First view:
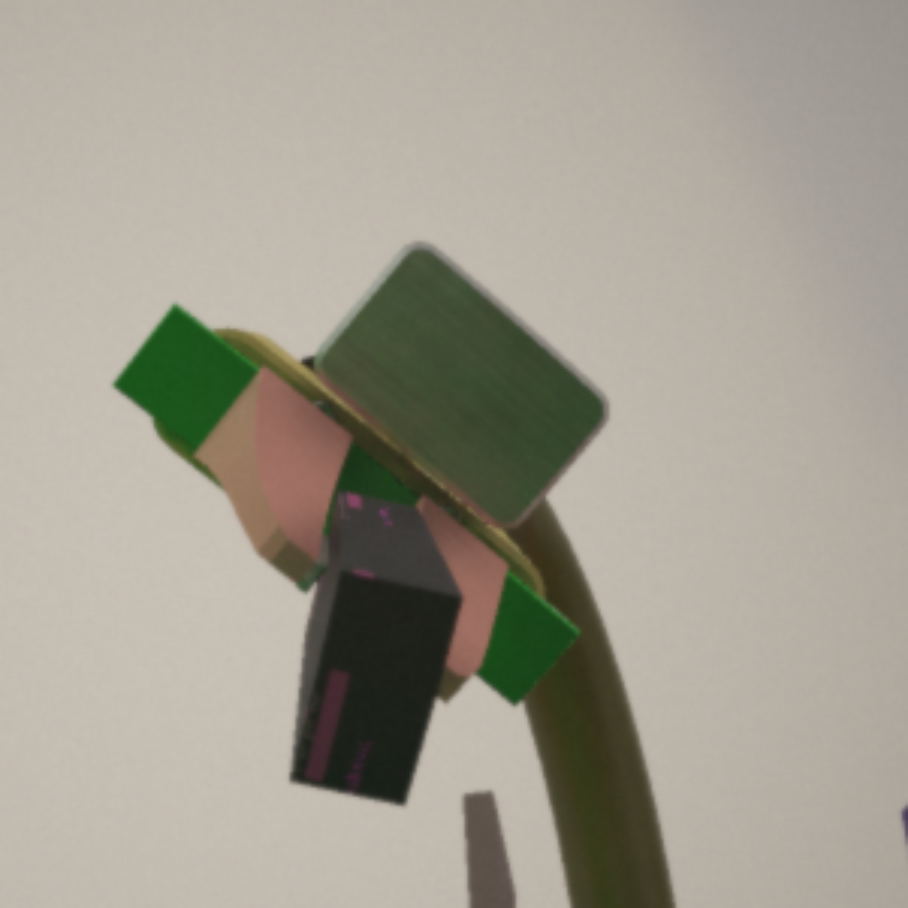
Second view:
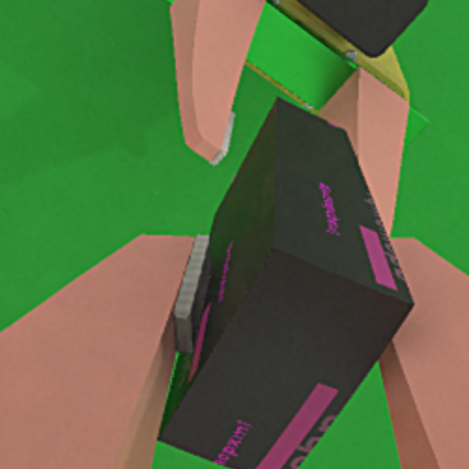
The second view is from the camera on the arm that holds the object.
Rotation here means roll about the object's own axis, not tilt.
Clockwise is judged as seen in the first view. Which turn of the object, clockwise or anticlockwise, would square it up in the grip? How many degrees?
26.4 degrees clockwise
